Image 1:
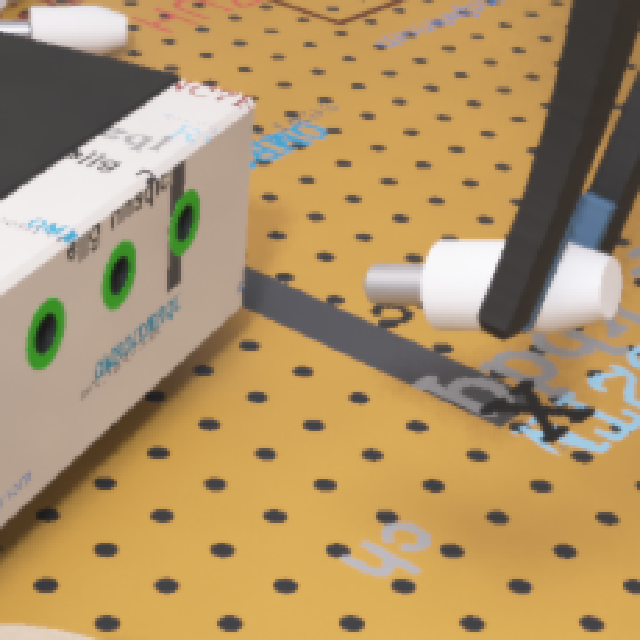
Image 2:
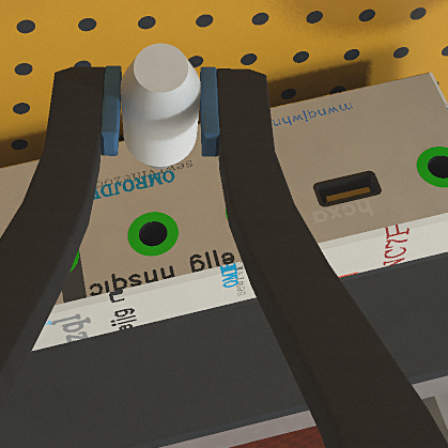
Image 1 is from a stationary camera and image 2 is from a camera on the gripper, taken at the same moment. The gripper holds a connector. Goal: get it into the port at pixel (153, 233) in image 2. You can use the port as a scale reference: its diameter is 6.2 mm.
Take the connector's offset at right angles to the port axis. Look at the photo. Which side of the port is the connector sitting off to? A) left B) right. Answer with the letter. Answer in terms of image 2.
B
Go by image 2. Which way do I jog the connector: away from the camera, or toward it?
away
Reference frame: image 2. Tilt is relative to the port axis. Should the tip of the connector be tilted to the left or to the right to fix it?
The tip should be tilted to the right.
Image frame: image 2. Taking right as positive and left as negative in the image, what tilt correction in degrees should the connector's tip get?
4°
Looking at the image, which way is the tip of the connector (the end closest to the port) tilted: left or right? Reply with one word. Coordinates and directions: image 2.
left
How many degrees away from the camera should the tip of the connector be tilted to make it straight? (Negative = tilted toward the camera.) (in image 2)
-16°
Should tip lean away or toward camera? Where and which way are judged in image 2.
toward
